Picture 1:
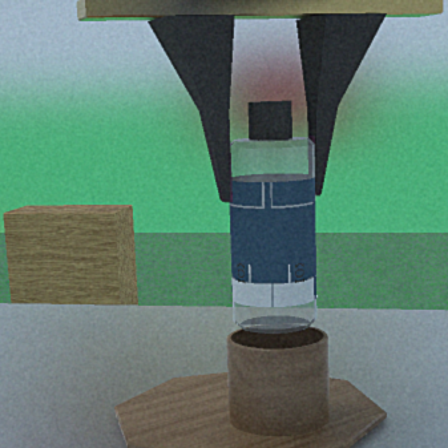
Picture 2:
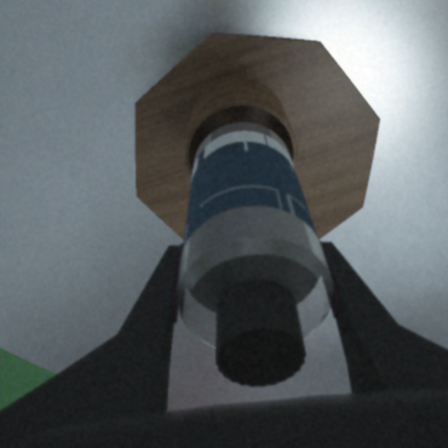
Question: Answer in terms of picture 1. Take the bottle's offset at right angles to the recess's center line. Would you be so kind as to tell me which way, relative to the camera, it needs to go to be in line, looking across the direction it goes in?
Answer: Toward the camera

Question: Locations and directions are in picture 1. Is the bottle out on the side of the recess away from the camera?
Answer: Yes

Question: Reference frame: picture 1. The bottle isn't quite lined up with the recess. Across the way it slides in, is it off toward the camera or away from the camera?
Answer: away

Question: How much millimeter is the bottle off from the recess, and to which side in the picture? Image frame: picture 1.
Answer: 0.6 mm to the left

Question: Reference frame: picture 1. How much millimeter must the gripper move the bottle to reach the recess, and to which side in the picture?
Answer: 0.6 mm to the right
